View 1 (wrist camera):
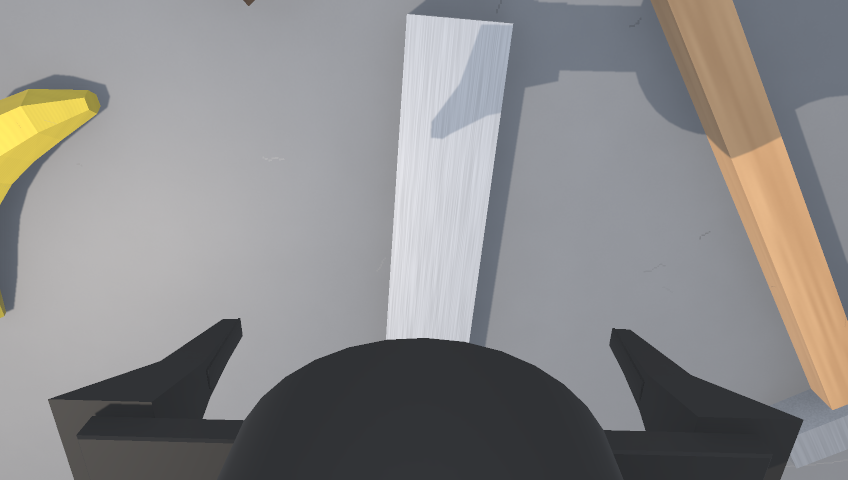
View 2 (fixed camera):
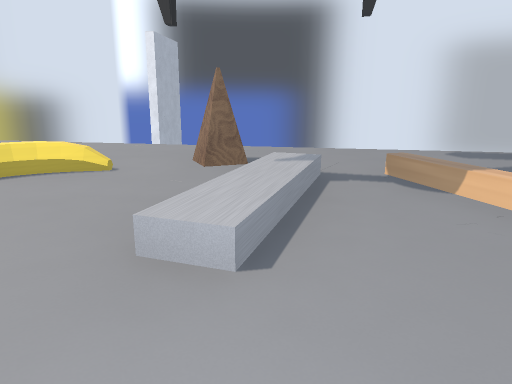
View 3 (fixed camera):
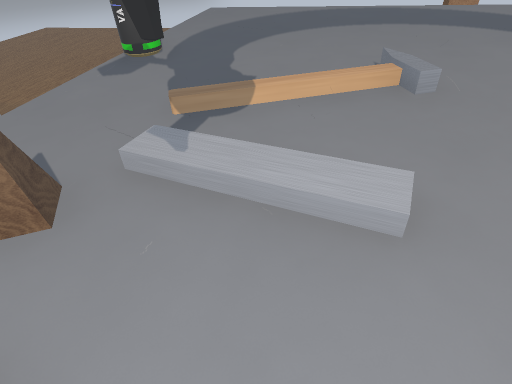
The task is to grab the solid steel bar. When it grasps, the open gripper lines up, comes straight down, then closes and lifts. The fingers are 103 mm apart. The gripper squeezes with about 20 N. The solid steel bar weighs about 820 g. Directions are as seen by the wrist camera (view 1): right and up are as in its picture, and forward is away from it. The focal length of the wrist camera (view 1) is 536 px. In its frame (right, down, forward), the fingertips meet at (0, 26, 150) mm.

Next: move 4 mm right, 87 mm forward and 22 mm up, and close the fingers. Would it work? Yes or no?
Yes
